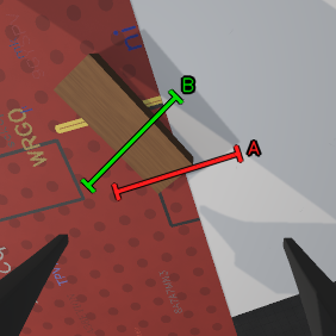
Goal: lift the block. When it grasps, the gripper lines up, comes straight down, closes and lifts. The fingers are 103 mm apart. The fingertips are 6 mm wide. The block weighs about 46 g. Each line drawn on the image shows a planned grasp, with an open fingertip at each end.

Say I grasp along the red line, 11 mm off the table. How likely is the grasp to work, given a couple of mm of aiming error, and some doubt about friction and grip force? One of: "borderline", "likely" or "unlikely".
unlikely
